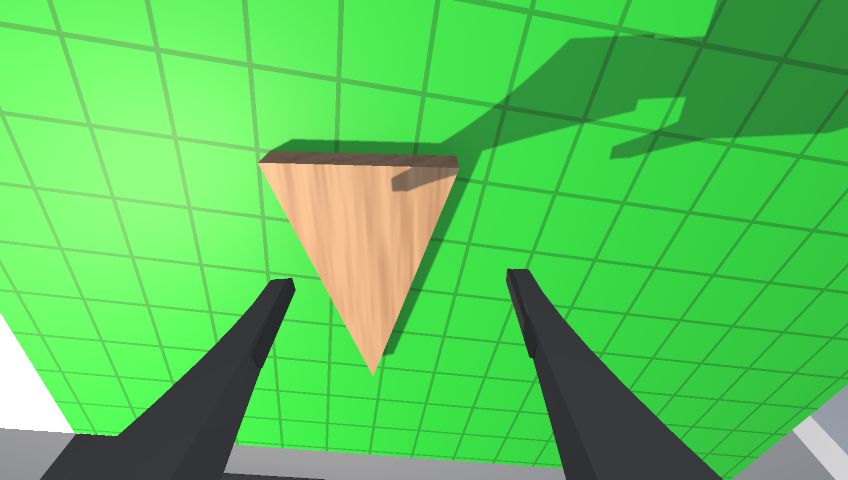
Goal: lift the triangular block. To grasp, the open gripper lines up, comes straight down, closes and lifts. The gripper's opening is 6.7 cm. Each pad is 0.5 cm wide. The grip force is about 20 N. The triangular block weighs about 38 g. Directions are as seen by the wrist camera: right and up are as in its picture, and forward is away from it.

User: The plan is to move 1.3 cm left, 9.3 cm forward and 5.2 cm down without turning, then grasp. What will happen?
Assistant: It's held firmly, and lifts cleanly.

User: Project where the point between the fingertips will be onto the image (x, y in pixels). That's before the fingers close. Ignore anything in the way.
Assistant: (387, 353)

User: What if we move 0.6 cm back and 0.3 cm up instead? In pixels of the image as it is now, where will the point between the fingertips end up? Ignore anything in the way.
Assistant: (398, 272)

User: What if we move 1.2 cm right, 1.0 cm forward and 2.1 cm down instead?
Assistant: (435, 337)

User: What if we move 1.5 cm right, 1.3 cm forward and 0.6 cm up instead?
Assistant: (444, 258)
